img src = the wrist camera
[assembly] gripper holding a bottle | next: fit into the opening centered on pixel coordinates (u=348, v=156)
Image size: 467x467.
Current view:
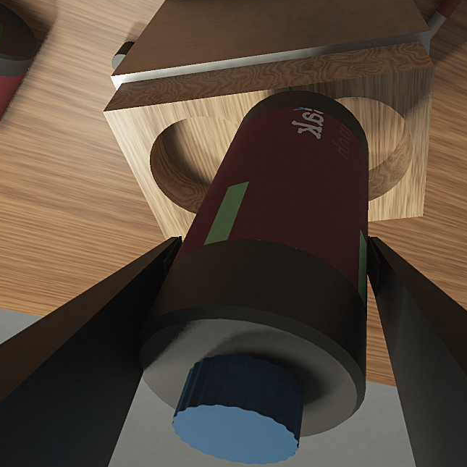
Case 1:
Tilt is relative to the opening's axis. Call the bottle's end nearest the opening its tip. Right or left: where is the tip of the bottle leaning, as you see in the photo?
right
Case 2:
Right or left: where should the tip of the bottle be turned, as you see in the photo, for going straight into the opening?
left
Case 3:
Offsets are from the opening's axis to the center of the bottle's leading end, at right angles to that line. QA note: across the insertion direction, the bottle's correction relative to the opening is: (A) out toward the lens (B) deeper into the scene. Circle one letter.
B
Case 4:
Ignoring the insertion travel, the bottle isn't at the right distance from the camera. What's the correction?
Move it farther from the camera.
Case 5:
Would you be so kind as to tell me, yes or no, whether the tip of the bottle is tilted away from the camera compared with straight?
Yes
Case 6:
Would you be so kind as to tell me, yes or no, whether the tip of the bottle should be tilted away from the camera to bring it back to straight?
No
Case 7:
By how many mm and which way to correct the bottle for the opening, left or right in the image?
21.3 mm right
